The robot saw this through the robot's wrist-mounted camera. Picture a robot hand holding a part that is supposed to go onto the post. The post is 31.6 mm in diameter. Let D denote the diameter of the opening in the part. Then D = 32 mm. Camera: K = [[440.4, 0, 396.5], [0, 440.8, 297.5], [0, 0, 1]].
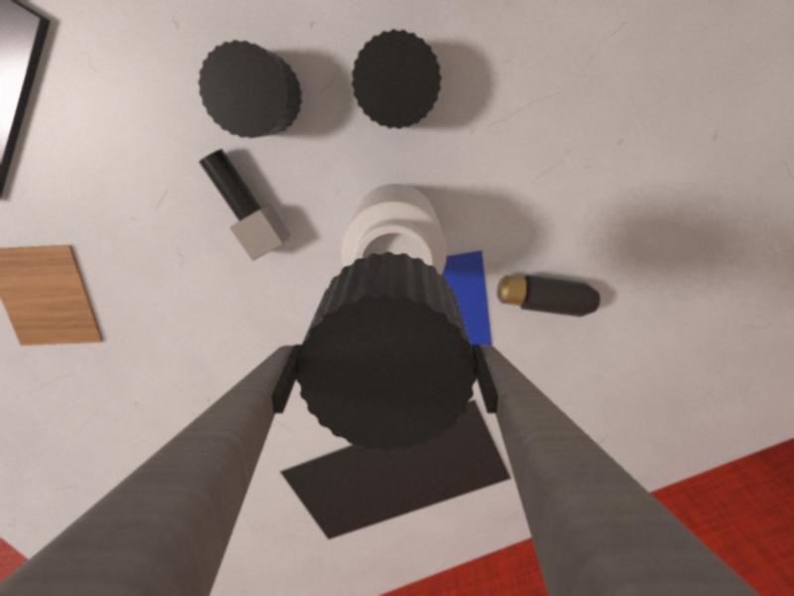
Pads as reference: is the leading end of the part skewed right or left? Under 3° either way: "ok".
ok
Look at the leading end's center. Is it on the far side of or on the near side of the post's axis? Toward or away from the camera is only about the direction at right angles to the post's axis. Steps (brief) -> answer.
Leading end at [389, 318], post at [393, 265]
Gap along the axis ≈ 58.0 mm
Pushed straight on, it lands at [392, 255]
Its miss has a component of 9.1 px to the near side
Scale that way ≈ 2.45 px/mm
Offset = 9.1 / 2.45 = 3.7 mm
Answer: Near side
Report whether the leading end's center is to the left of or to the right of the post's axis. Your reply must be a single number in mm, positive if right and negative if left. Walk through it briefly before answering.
Leading end at [389, 318], post at [393, 265]
Gap along the axis ≈ 58.0 mm
Pushed straight on, it lands at [392, 255]
Its miss has a component of 1.8 px left
Scale that way ≈ 2.56 px/mm
Offset = 1.8 / 2.56 = 0.7 mm
Answer: -0.7
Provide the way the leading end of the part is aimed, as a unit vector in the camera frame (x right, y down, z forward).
[0.01, -0.38, 0.93]
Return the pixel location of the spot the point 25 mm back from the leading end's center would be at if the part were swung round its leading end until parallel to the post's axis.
[387, 368]
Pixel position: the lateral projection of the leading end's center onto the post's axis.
[391, 331]
